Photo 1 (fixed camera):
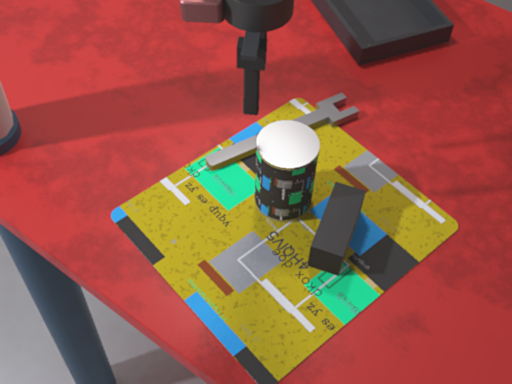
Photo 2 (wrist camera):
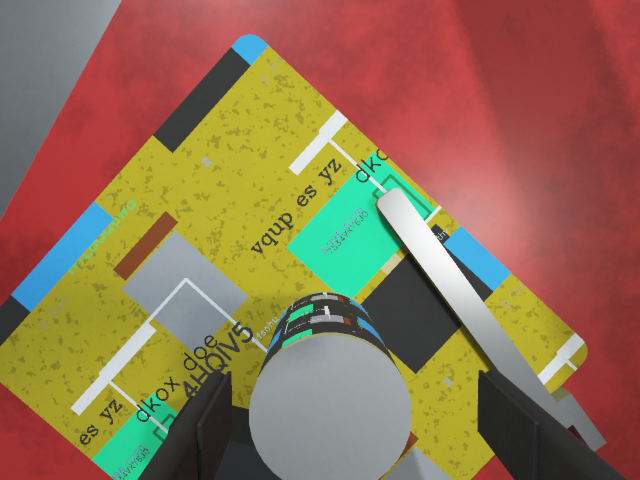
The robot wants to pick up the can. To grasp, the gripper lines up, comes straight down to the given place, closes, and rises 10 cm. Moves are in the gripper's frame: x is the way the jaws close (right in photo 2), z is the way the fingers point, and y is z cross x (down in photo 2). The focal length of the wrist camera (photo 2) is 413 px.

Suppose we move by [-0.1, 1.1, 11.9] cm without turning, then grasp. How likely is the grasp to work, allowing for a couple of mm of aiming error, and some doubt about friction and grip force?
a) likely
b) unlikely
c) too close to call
b

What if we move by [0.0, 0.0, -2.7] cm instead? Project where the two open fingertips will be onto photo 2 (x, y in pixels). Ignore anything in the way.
[203, 463] and [531, 461]

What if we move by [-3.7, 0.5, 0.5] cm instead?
[97, 412] and [333, 410]

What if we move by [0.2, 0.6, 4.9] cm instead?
[264, 358] and [433, 357]
